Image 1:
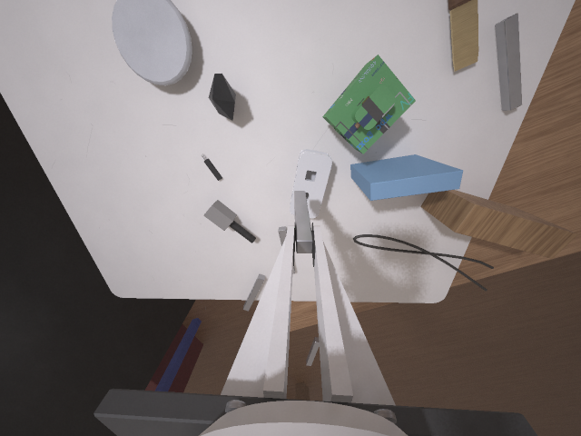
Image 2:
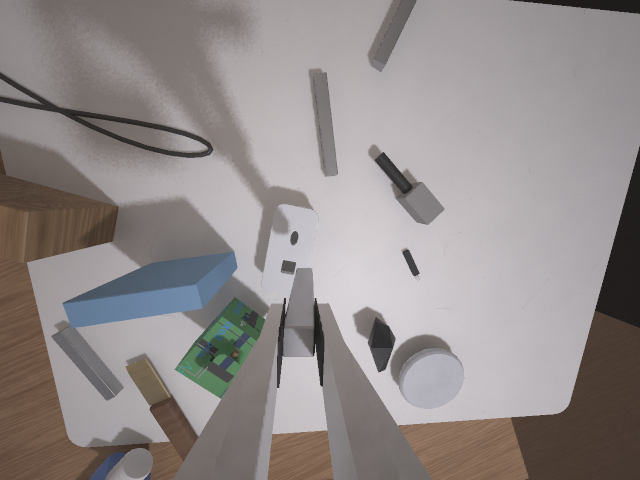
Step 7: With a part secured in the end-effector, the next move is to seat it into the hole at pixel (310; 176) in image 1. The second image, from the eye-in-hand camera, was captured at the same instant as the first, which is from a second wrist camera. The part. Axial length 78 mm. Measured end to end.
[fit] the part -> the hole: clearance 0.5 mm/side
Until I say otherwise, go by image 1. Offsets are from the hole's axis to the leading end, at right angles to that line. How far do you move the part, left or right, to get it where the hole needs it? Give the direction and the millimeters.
13.4 mm right

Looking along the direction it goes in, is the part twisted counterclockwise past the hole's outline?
Yes.

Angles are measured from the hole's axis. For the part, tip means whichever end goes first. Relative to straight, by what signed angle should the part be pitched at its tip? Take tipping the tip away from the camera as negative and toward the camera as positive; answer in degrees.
-4.6°

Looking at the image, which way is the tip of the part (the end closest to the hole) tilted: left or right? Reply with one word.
left

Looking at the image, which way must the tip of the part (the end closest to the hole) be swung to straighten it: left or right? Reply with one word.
right

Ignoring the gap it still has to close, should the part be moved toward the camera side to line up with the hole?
Yes

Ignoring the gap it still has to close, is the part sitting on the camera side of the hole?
No

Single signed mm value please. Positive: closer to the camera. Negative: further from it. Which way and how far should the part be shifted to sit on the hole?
6.6
